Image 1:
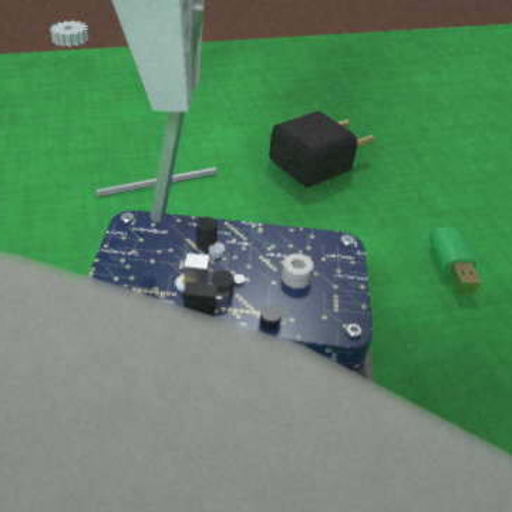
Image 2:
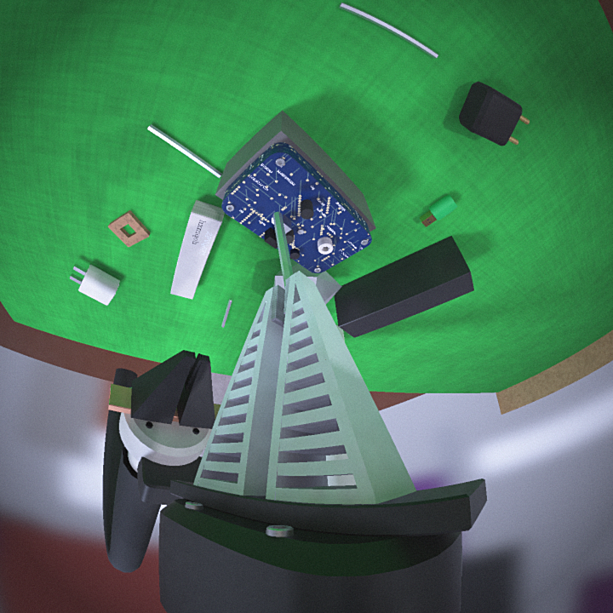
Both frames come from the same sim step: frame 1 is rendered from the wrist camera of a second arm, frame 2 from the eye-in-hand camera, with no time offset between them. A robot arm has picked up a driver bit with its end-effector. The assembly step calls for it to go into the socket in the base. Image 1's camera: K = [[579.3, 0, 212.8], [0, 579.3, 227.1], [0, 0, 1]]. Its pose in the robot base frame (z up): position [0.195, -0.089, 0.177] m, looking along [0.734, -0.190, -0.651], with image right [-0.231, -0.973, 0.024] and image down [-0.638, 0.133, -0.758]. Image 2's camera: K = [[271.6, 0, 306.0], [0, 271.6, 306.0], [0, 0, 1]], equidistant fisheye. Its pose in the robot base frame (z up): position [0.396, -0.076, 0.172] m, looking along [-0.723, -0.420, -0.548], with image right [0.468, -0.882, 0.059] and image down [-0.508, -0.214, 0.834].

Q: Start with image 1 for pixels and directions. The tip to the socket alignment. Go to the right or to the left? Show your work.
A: Tip at (157, 218), socket at (298, 263)
Gap along the axis ≈ 8.9 mm
Pushed straight in, it lands at (158, 240)
Its miss has a component of 141.3 px to the left
Scale that way ≈ 3.38 px/mm
Offset = 141.3 / 3.38 = 41.8 mm
Final answer: right
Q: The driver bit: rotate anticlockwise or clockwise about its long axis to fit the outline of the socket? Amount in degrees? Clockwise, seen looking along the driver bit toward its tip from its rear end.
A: Hard to tell from this view: probably between 6° clockwise and 27° anticlockwise. I'd look again from closer, or from another side.
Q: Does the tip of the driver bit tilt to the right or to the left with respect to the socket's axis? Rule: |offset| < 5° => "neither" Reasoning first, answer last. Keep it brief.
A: Tip at (157, 218)
50 mm back along its center line: (186, 59)
If it were straight, that would be at (148, 54)
The difference has a component of 37.0 px to the right
At about 4.25 px/mm, that's 37.0 / 4.25 = 8.7 mm
Its rear end leans asin(8.7 / 50) = 10° that way, so its tip points to the left
Final answer: left
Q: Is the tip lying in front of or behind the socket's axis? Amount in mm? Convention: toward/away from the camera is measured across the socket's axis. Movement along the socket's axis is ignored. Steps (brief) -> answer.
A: Image 1: tip at (157, 218), socket at (298, 263)
Image 2: tip at (277, 214), socket at (325, 249)
Let g be the gap along the axis, d the offset away from image 1's camera, and s the offset to the right in image 1
s ≈ -41.8 mm
In image 1 it looks 5.8 mm out along the axis: 0.73 g + 0.68 d + 0.12 s = 5.8
In image 2 it looks -20.0 mm out along the axis: 0.71 g - 0.42 d + 0.57 s = -20.0
Solving: g = 9.1 mm, d = 6.2 mm
Final answer: 6.2 mm behind
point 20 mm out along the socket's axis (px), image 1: (307, 209)
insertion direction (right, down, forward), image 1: [-0.02, 0.76, 0.65]
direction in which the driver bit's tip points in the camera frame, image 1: [-0.20, 0.74, 0.64]
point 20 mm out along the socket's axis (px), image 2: (329, 275)
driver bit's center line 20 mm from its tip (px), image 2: (282, 246)
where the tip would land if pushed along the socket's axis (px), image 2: (277, 203)
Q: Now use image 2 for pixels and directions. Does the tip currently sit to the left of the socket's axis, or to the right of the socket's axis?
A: left
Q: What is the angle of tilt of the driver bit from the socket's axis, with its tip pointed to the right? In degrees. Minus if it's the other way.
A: -7
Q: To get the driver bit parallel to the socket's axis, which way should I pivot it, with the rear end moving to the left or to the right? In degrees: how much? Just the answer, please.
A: 7° left
